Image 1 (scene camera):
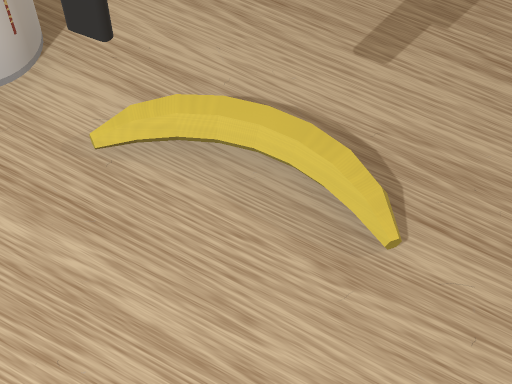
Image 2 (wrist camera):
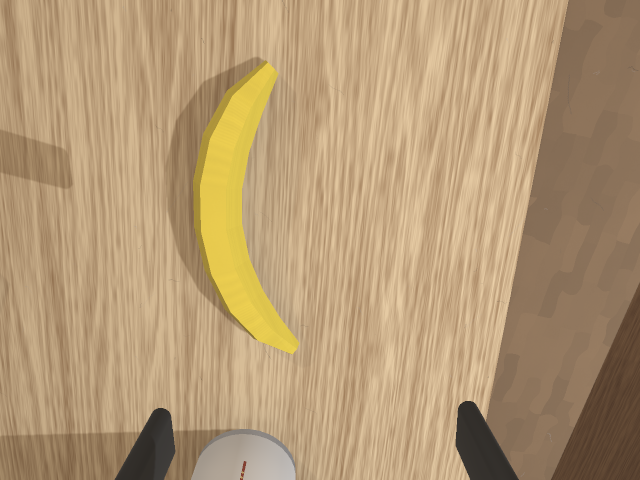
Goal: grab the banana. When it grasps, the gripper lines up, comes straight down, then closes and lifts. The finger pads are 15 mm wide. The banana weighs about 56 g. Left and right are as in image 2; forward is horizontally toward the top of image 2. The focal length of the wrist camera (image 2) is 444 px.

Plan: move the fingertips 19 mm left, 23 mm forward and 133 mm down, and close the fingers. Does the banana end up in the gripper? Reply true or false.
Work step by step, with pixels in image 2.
Open fingertips: (212, 226) and (348, 223)
Their height above the table: 15 mm
Way in: a finger hits the banana at (207, 231).
Answer: false

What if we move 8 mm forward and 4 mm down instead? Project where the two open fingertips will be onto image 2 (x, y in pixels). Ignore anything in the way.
(176, 394) and (453, 387)

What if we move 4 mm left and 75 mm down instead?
(219, 311) and (391, 307)
